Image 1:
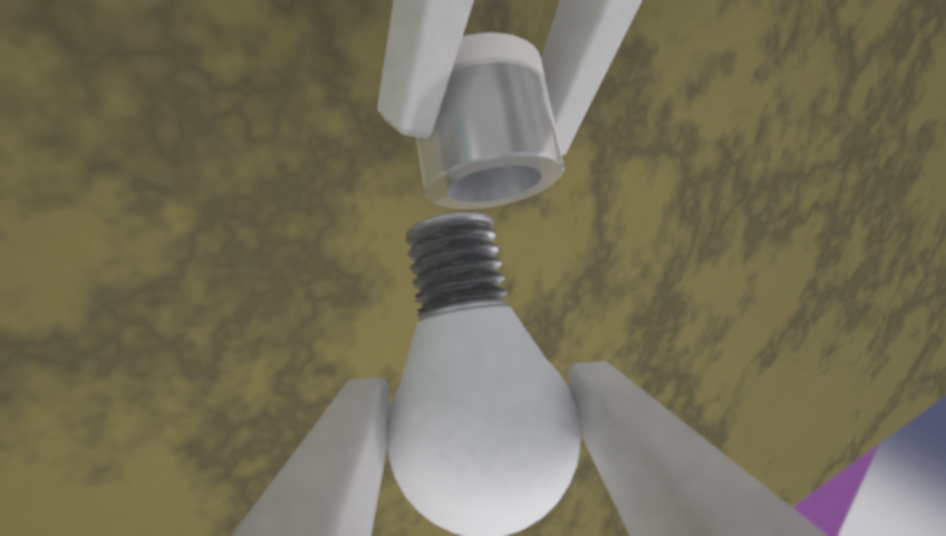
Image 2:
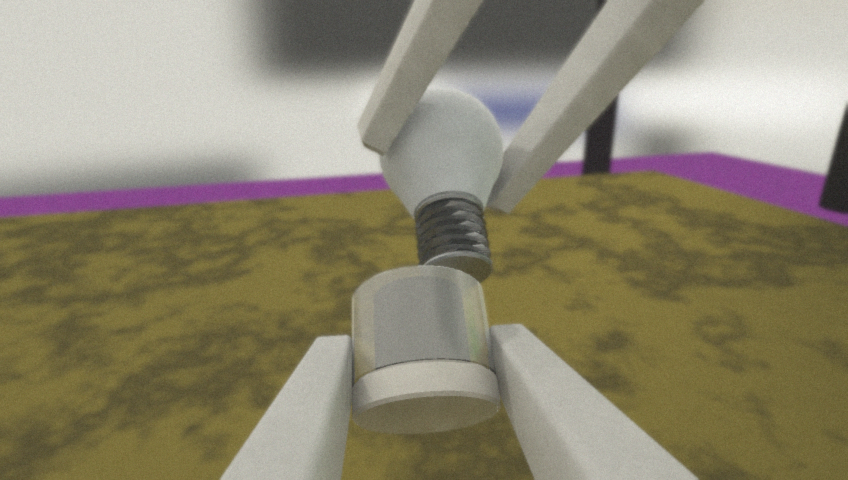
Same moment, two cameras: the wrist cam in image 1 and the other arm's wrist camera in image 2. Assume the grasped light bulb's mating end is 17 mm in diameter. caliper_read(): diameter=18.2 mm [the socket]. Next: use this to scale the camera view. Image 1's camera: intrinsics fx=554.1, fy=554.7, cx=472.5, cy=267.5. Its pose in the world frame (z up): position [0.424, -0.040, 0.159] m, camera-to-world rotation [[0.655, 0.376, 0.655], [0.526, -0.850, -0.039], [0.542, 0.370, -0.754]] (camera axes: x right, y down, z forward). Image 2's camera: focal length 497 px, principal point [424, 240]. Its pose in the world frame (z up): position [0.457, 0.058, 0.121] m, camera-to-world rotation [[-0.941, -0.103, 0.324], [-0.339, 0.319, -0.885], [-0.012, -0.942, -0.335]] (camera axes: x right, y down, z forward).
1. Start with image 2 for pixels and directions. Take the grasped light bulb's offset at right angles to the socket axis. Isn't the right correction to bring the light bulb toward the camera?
Yes
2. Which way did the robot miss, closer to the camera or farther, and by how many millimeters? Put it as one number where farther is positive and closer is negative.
+4.8 mm
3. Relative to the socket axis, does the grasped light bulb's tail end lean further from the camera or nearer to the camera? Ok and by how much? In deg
0 degrees
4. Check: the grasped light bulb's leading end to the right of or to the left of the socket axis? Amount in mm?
8.8 mm right
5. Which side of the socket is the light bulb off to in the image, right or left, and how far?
Right, 8.8 mm
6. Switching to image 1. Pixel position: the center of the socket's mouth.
[494, 185]
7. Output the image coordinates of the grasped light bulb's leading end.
[449, 226]
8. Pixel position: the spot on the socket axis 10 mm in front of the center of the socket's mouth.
[503, 235]
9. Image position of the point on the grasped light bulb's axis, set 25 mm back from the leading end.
[471, 361]
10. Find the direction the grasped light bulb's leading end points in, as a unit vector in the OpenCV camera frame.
[-0.17, -0.96, 0.21]
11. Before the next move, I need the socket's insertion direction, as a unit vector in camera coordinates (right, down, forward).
[-0.17, -0.96, 0.21]
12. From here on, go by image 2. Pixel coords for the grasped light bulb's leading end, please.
[456, 274]
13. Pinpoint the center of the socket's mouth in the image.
[417, 297]
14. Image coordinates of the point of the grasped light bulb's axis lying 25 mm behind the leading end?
[445, 187]
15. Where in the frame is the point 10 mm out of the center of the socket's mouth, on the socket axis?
[414, 256]
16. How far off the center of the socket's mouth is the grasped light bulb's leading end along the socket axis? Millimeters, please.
7.2 mm
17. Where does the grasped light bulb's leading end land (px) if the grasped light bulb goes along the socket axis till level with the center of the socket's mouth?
[460, 303]
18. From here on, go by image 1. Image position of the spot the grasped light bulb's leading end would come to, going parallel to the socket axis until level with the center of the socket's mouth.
[443, 189]
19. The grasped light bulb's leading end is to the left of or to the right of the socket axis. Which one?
Left
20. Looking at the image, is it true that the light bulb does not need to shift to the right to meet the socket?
No
